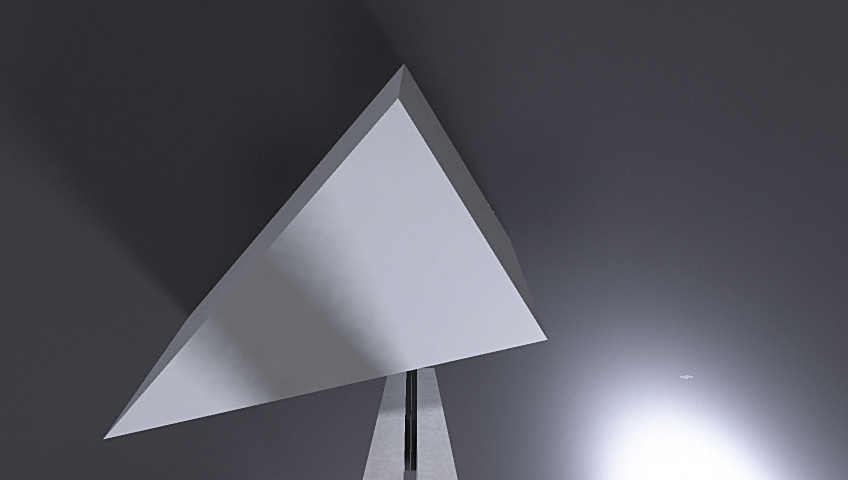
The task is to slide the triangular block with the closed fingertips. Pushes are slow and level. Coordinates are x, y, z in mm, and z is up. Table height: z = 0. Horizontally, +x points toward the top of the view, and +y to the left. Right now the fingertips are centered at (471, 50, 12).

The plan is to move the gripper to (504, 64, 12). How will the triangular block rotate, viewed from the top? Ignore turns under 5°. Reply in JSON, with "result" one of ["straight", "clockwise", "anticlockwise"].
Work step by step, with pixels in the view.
The push goes from (411, 388) to (334, 246).
In the view, it goes mostly up.
The center of mass is at (353, 252). Projected to the push's height, it's at (357, 236).
The push's line passes left of the center of mass.
Pushing up, left of the center of mass, turns it clockwise.
Answer: {"result": "clockwise"}
